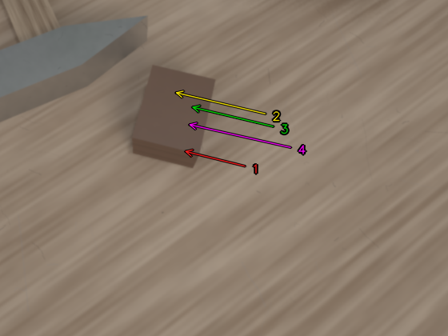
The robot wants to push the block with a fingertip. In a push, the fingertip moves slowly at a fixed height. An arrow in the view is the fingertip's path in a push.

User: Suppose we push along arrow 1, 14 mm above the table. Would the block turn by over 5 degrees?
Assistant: Yes.

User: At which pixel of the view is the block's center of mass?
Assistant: (173, 117)

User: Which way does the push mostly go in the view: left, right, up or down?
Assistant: left

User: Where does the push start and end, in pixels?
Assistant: From (244, 166) to (185, 151)
